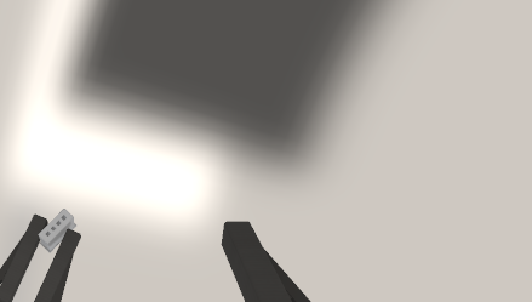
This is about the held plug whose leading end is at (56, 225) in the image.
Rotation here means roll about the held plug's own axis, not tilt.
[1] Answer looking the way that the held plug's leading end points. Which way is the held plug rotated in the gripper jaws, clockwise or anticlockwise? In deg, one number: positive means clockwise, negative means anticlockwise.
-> -19.9

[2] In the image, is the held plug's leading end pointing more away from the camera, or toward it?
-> Toward
